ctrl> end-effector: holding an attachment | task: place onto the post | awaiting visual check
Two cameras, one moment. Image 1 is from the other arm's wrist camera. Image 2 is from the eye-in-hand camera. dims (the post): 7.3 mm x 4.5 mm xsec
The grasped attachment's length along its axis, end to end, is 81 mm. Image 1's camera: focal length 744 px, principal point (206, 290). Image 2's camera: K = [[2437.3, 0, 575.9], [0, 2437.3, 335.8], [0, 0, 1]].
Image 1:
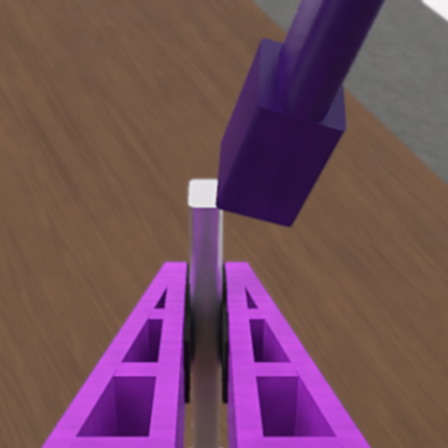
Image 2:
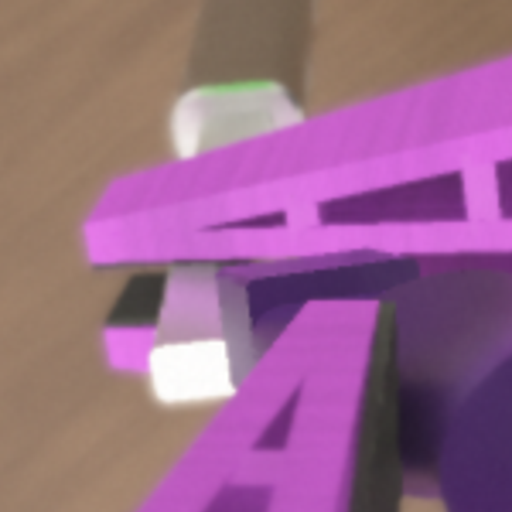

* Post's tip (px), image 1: (205, 192)
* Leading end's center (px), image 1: (254, 183)
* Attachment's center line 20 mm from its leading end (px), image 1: (321, 42)
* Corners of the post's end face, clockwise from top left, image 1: (189, 179), (222, 179), (223, 207), (188, 207)
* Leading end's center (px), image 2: (302, 319)
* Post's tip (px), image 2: (200, 370)
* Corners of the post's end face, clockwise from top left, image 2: (148, 348), (243, 338), (251, 391), (158, 401)
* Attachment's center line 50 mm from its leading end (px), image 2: (462, 385)
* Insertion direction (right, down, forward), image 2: [-0.08, -0.39, 0.92]
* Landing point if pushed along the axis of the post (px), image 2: (304, 287)
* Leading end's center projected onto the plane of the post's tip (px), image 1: (252, 229)

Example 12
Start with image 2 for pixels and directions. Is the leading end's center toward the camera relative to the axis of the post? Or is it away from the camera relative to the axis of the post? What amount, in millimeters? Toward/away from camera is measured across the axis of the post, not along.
Toward, 8.0 mm

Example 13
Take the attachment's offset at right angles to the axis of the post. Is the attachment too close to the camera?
Yes.

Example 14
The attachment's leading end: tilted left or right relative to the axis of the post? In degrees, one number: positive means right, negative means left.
-9.4

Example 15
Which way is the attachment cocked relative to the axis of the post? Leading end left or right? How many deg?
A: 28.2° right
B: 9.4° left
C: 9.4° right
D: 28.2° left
B

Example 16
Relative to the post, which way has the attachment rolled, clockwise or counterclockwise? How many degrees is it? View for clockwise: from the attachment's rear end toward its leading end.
Clockwise, 1.7°

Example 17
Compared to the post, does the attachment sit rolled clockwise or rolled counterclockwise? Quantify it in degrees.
Clockwise, 1.7°

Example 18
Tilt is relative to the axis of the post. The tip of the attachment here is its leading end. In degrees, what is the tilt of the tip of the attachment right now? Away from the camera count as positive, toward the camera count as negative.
+19.6°

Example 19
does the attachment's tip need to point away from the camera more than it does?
no

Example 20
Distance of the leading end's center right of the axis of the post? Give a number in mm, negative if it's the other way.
7.2

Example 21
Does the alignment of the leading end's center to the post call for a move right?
No

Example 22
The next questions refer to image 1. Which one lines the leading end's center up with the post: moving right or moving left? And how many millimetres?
Left, 6.2 mm

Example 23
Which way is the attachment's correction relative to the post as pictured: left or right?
Left
